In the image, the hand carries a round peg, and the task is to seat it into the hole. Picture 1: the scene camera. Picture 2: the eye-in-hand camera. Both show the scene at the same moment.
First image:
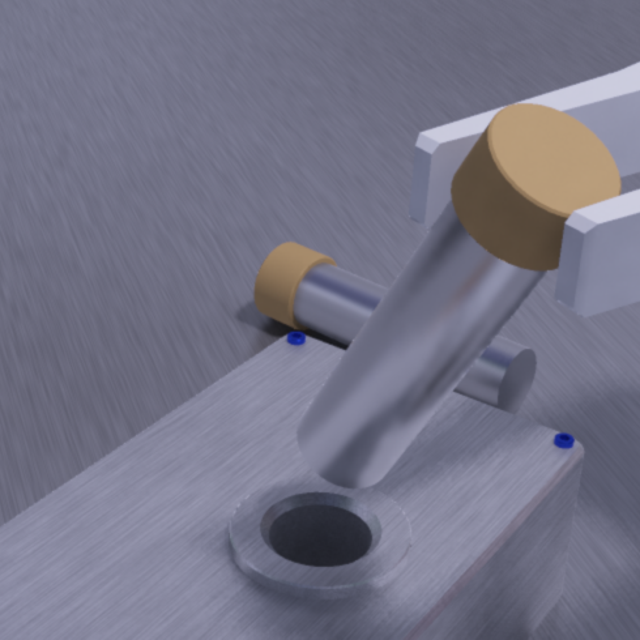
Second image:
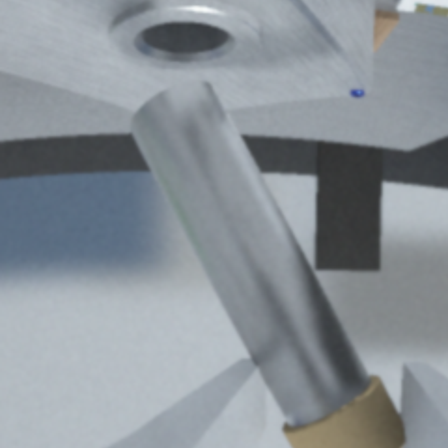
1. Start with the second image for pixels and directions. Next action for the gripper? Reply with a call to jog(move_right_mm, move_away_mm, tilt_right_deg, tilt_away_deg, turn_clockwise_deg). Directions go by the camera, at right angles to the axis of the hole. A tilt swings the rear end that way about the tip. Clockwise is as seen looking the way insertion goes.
jog(1.8, 4.7, -27, 11, 0)
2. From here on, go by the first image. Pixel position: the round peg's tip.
(345,442)
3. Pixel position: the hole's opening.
(321,528)
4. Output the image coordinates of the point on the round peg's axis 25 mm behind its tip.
(391,380)
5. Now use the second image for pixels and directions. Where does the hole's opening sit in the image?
(184,43)
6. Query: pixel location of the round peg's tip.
(171,108)
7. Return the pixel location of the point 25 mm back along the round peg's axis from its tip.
(216,192)
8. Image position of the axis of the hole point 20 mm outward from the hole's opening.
(178,113)
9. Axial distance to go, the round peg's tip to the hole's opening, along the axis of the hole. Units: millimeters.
20.2 mm
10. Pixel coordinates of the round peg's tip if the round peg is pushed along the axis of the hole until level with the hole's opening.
(178,36)
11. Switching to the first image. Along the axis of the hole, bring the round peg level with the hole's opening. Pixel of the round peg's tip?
(338,519)
